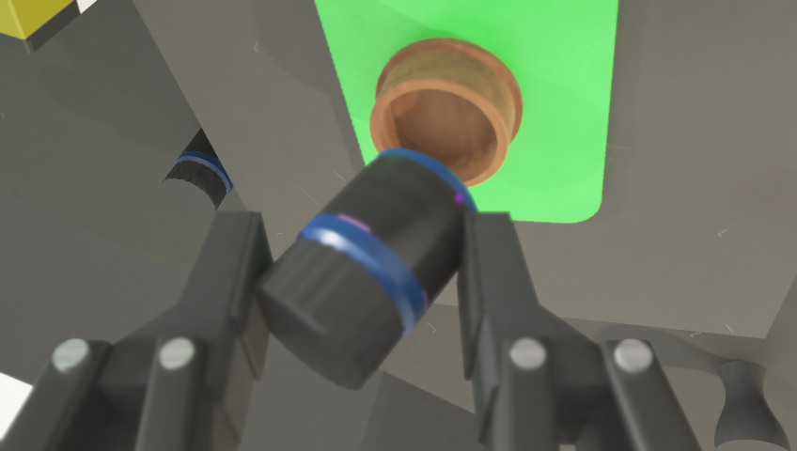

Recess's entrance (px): (436, 140)
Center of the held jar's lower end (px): (429, 196)
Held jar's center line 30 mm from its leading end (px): (338, 300)
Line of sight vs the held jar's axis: 57°
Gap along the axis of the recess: 32 mm
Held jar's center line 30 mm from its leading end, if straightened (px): (391, 317)
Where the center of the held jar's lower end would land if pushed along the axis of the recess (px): (458, 104)
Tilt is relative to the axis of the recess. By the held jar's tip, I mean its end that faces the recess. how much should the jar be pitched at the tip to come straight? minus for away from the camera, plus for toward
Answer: -7°
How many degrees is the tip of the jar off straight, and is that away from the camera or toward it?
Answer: 7°, toward the camera
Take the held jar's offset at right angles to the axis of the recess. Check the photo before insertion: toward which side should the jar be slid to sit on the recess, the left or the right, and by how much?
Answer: The left, 2 mm
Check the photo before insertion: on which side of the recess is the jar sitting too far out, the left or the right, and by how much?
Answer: The right, 2 mm
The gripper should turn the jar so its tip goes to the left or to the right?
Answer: So the tip goes to the left.
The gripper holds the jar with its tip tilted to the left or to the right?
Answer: The tip is tilted to the right.
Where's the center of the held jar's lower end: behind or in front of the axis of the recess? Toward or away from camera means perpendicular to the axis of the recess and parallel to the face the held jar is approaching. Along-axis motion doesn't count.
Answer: In front
